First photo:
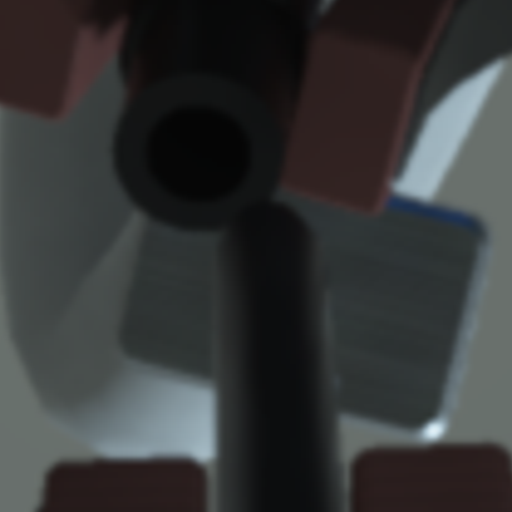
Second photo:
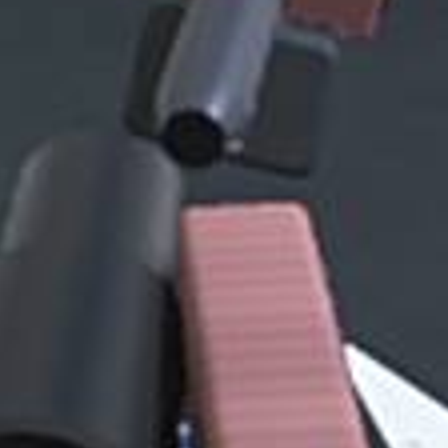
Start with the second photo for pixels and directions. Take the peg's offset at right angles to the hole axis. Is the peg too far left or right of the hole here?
right

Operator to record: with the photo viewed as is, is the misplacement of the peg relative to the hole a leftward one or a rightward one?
Rightward

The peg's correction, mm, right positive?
-5.9 mm

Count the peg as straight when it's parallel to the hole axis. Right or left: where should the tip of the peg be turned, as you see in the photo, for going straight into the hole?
right

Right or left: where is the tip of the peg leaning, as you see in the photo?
left
